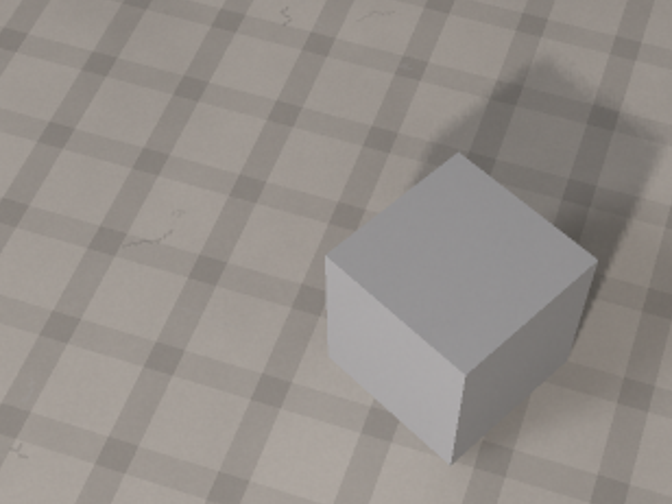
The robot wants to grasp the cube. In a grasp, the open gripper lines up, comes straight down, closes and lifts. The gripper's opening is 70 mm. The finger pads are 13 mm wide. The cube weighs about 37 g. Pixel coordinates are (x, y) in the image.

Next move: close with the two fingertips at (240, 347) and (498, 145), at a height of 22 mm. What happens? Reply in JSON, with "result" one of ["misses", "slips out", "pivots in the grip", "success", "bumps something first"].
{"result": "success"}
